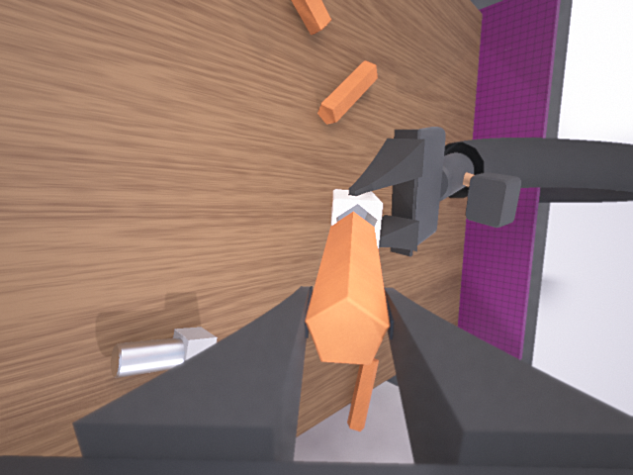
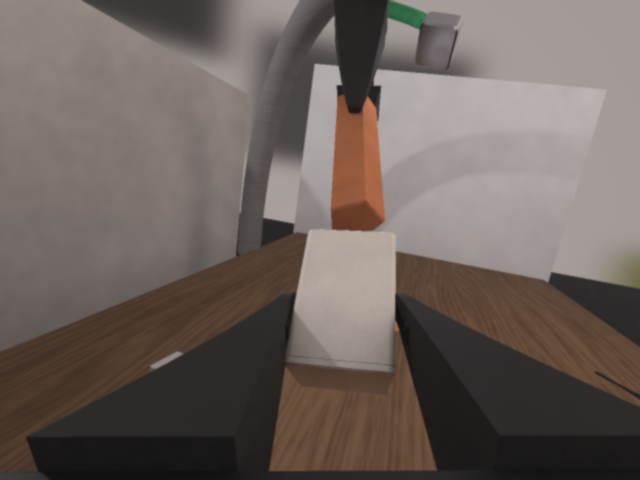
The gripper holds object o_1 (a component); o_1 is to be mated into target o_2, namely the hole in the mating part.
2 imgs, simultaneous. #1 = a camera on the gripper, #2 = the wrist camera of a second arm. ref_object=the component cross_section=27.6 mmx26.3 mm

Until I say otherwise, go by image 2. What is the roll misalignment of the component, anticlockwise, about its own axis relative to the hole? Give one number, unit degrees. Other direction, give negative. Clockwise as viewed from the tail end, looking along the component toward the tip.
2
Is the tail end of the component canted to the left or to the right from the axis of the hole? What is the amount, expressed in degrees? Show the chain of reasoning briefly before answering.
Tip at (355, 222)
50 mm back along its center line: (355, 158)
If it were straight, that would be at (361, 153)
The difference has a component of 6.2 px to the left
At about 1.74 px/mm, that's 6.2 / 1.74 = 3.6 mm
Its tail end leans asin(3.6 / 50) = 4° that way, so its tip points to the right
Final answer: 4° left
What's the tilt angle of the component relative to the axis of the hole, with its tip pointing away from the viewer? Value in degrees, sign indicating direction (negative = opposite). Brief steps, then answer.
Tip at (355, 222)
50 mm back along its center line: (355, 158)
If it were straight, that would be at (361, 153)
The difference has a component of 5.5 px away from the viewer
At about 1.37 px/mm, that's 5.5 / 1.37 = 4.0 mm
Its tail end leans asin(4.0 / 50) = 5° that way, so its tip points toward the viewer
Final answer: -5
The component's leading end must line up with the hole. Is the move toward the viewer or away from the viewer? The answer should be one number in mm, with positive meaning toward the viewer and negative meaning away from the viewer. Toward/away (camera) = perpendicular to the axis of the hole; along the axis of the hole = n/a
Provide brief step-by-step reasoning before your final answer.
Image 2: tip at (355, 222), hole at (352, 253)
Image 1: tip at (352, 233), hole at (356, 225)
Let g be the gap along the axis, d the offset away from image 2's camera, and s the offset to the right in image 2
s ≈ 0.0 mm
In image 2 it looks 15.3 mm out along the axis: 0.84 g - 0.54 d = 15.3
In image 1 it looks -3.6 mm across the axis (right is positive): -0.96 d + 0.28 s = -3.6
Solving: g = 20.6 mm, d = 3.8 mm
Final answer: 3.8
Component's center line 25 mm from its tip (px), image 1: (351, 247)
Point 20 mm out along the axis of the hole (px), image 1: (358, 232)
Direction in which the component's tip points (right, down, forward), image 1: [0.09, -0.35, 0.93]
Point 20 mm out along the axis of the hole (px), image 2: (355, 218)
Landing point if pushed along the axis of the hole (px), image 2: (351, 257)
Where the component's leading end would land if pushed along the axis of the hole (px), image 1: (350, 225)
